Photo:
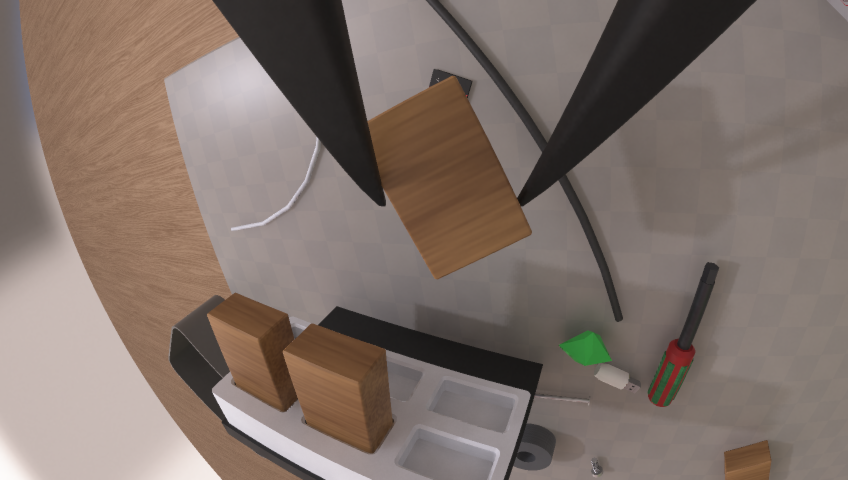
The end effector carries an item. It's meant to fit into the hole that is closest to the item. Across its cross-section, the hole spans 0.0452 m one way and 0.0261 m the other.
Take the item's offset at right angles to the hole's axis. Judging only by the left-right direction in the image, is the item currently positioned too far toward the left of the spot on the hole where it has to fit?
Yes
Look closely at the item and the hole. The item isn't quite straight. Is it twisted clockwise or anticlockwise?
anticlockwise
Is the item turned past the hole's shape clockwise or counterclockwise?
counterclockwise
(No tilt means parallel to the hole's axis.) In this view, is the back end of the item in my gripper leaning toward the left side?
Yes
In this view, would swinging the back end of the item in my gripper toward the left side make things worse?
Yes
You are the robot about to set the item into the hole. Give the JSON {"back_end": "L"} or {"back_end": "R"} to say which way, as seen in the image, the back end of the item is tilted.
{"back_end": "L"}
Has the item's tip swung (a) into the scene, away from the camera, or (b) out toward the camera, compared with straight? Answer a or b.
b
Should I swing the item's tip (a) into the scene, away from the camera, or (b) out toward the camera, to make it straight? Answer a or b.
a
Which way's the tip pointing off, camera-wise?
Toward the camera.
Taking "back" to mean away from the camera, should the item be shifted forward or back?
forward
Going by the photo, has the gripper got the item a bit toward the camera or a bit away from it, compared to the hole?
A bit away from the camera, 3 mm.
